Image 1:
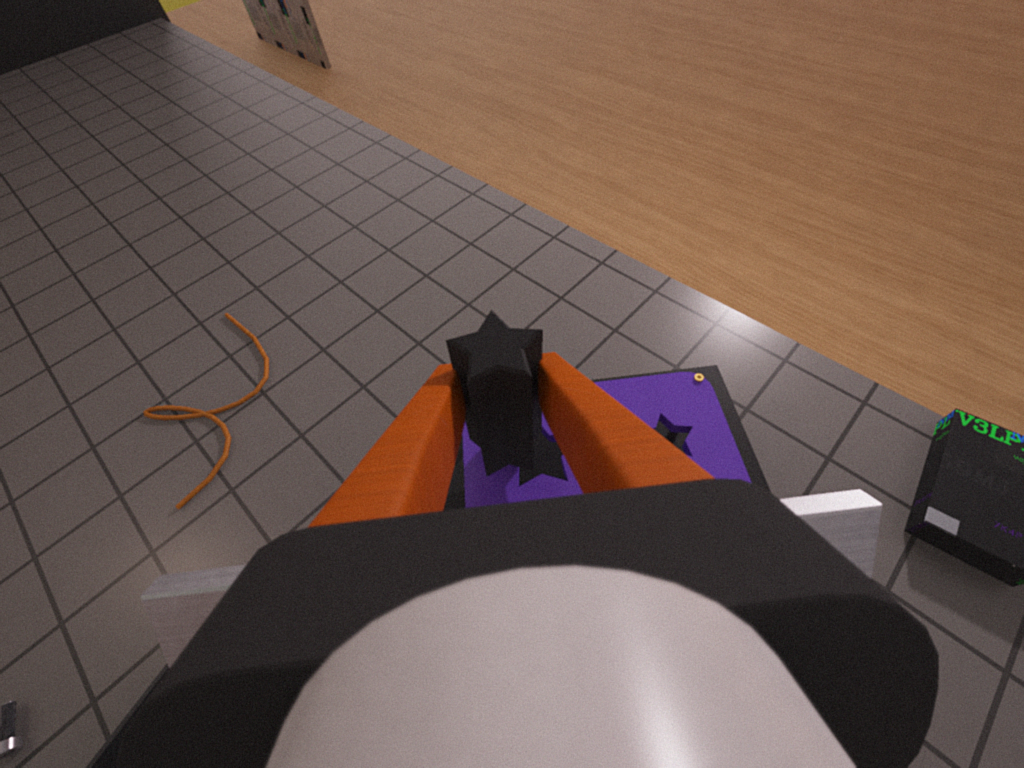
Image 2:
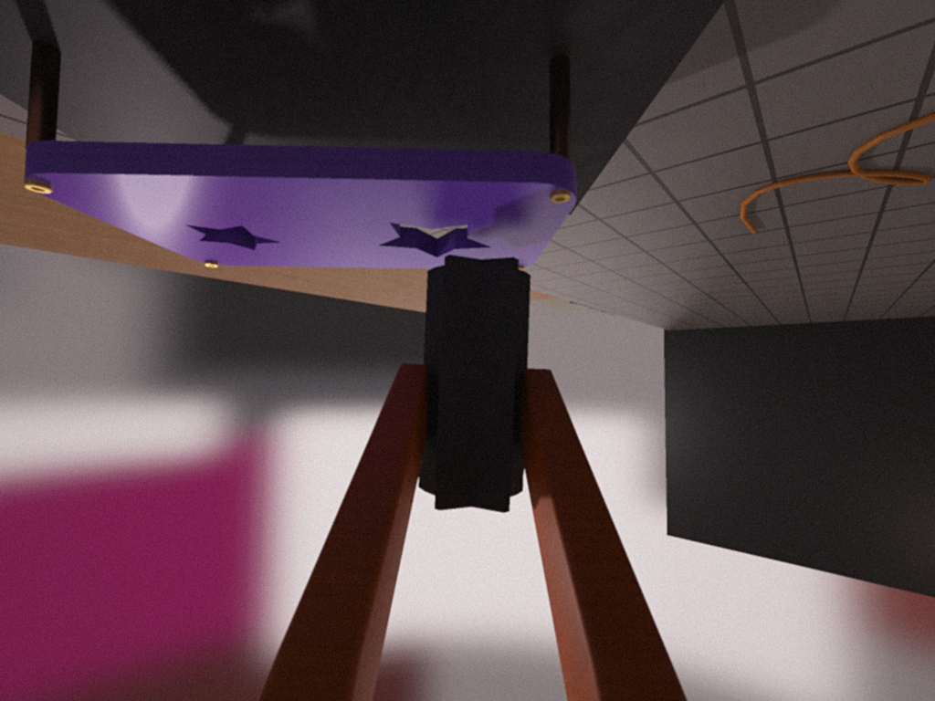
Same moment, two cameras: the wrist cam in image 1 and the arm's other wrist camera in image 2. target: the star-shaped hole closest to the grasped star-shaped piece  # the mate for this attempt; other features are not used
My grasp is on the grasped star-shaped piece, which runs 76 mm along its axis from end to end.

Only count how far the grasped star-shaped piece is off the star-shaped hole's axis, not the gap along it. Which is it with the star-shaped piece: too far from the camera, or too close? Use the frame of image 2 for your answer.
Too far from the camera, 1.5 mm.

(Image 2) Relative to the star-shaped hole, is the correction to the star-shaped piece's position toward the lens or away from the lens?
Toward the lens

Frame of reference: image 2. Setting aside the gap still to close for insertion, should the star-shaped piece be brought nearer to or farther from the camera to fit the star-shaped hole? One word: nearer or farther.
nearer

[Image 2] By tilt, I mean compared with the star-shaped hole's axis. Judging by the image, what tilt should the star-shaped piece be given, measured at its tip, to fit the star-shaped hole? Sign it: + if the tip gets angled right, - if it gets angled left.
-2°

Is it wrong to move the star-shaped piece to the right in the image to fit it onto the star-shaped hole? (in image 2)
Yes

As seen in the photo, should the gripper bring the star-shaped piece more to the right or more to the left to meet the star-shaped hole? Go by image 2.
It should bring it more to the left.
